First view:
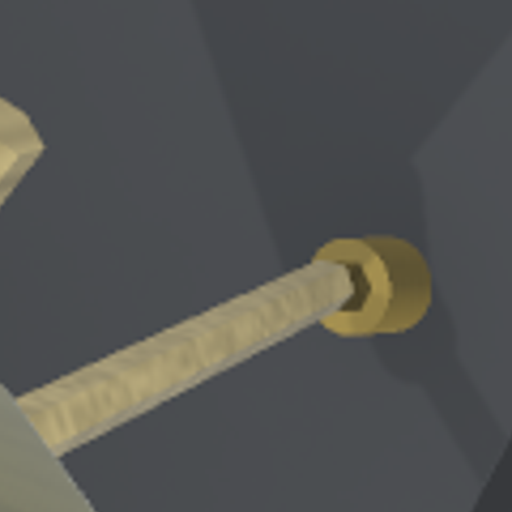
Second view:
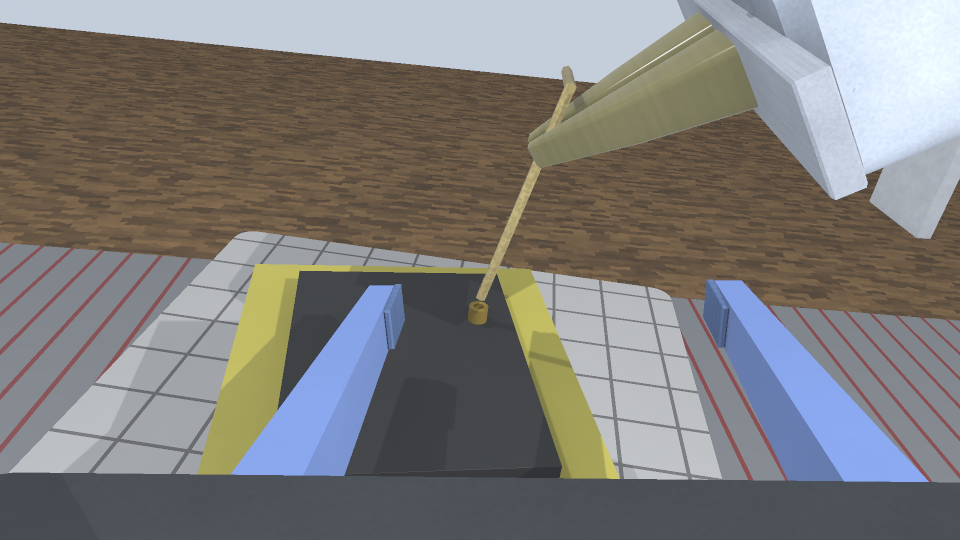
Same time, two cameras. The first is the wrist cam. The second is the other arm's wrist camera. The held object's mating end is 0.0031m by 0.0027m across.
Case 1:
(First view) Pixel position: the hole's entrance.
(347, 286)
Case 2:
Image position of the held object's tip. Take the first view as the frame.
(330, 284)
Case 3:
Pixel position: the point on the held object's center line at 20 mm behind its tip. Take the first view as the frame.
(190, 352)
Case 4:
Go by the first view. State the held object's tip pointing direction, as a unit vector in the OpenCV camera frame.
[0.55, -0.05, 0.84]
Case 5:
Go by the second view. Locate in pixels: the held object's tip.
(480, 298)
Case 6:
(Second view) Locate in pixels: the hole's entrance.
(478, 306)
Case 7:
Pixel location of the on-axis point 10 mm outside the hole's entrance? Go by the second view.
(482, 277)
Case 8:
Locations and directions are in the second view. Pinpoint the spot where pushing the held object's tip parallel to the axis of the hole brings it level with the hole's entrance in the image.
(479, 305)
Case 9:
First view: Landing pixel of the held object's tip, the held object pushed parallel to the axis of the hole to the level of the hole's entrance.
(353, 282)
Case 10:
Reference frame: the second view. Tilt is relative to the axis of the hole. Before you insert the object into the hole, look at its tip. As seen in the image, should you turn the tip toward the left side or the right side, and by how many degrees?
The right side, 14.0 degrees
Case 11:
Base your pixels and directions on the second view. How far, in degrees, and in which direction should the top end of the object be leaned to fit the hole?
14.0° to the left
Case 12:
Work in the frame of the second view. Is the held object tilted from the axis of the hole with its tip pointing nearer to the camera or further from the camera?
Nearer
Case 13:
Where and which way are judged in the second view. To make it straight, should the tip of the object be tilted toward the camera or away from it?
The tip should be tilted 2.5° away from the camera.
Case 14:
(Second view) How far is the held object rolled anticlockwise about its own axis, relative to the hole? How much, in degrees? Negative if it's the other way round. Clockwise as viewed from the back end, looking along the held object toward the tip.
-13.5
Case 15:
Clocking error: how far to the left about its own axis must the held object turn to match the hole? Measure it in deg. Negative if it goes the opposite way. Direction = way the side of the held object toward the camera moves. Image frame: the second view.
-13.5
